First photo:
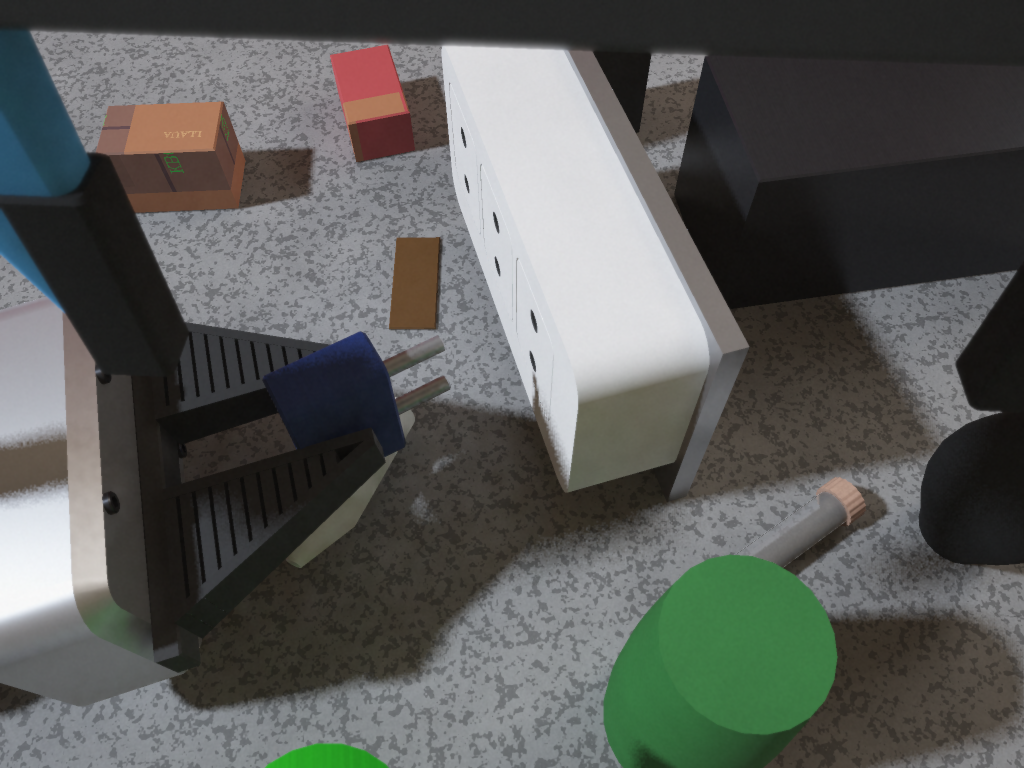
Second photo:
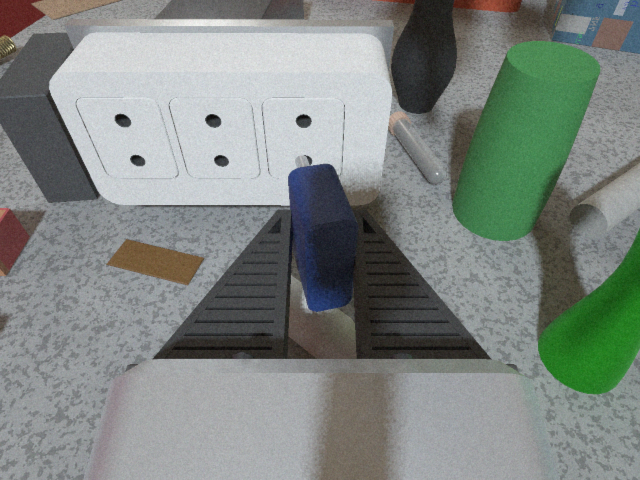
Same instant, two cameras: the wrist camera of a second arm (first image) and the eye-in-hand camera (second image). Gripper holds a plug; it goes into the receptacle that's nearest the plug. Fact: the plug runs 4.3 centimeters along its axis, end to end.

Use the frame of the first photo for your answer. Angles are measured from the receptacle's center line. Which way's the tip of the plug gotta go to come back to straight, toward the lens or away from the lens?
Toward
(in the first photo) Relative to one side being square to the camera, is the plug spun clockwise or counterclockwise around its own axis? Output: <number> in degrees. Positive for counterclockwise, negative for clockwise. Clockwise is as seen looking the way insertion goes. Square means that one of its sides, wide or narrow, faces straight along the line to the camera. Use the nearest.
31
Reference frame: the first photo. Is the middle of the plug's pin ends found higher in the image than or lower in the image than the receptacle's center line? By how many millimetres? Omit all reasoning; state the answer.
Higher, 0.4 mm
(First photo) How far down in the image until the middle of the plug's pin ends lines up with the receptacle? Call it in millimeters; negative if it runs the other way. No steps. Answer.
0.4
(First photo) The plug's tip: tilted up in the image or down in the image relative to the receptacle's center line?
Up
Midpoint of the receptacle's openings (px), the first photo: [533, 342]
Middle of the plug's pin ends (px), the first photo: [445, 362]
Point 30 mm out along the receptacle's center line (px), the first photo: [422, 370]
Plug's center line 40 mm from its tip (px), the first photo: [302, 432]
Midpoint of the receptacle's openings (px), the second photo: [304, 141]
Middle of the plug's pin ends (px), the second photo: [301, 180]
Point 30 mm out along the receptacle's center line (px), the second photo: [302, 192]
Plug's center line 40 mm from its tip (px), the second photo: [329, 264]
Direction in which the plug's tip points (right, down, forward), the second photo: [-0.24, -0.72, 0.65]
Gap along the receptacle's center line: 23.8 mm
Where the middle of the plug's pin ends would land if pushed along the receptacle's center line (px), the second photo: [303, 141]
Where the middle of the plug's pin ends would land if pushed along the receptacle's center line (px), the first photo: [532, 340]
